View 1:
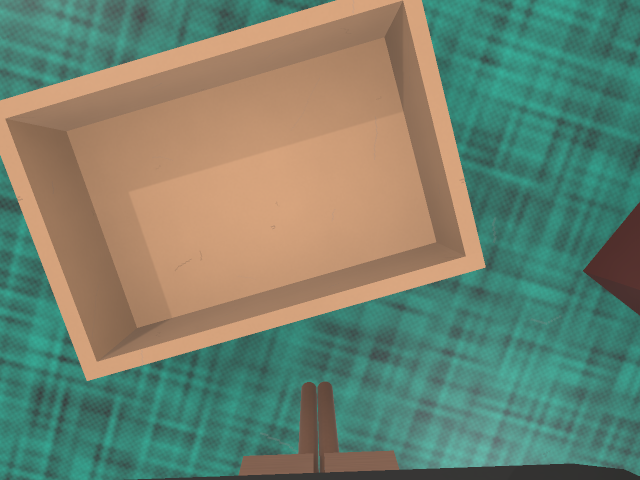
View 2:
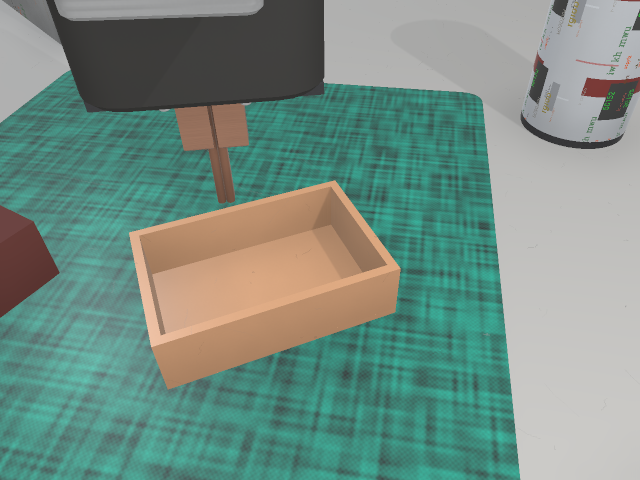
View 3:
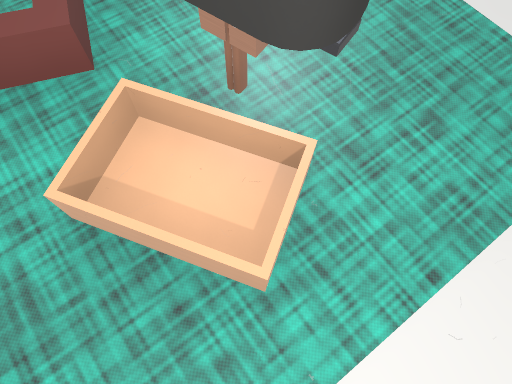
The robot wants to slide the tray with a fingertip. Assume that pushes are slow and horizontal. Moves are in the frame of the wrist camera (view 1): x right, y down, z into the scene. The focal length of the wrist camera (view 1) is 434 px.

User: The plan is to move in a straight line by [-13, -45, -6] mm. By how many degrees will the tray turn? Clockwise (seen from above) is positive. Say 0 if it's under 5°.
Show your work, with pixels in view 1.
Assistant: The push goes from [317, 396] to [267, 239].
In view 1, it goes mostly up.
The center of mass is at [252, 188].
The push's line passes through the center of mass.
Pushing up, through the center of mass, slides it with almost no turn.
Answer: 0
